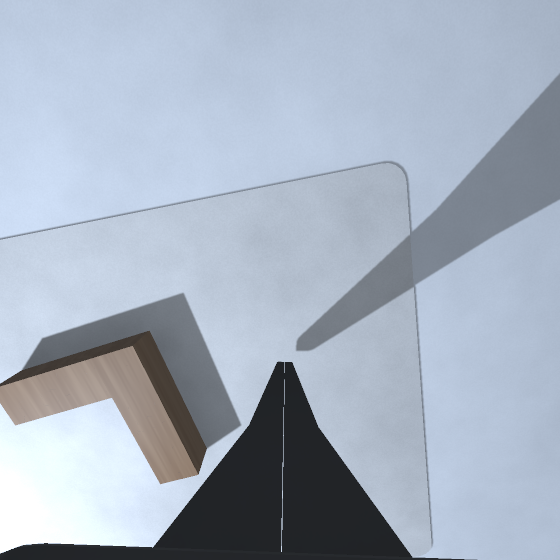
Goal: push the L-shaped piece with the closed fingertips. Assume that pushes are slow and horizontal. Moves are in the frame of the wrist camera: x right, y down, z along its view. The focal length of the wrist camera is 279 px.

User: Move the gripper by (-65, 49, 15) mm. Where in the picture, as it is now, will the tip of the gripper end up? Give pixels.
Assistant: (171, 444)

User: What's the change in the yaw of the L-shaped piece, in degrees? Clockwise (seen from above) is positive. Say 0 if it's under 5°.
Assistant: 19

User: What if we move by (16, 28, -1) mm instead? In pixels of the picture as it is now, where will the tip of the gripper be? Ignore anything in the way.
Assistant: (315, 421)
